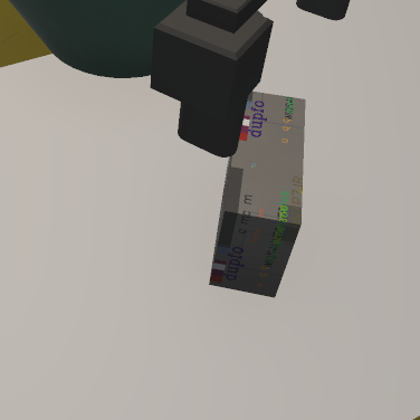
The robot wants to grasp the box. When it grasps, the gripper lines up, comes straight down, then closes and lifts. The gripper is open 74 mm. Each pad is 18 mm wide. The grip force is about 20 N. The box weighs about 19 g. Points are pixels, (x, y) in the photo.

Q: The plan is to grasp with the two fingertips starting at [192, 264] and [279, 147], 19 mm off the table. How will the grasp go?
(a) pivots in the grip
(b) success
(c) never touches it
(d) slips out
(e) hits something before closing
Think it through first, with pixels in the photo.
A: Way in: a finger hits the box at [303, 105].
Answer: e
